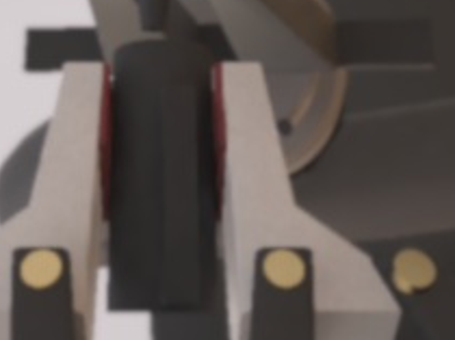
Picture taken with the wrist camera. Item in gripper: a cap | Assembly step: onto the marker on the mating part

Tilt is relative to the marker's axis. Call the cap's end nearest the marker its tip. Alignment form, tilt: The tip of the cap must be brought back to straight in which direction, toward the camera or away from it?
The tip must be brought back 6.6° toward the camera.
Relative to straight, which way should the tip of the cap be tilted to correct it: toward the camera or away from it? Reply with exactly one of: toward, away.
toward
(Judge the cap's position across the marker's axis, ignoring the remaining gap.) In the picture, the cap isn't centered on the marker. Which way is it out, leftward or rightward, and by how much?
Rightward, 2 mm
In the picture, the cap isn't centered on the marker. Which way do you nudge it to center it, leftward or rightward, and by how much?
Leftward, 2 mm
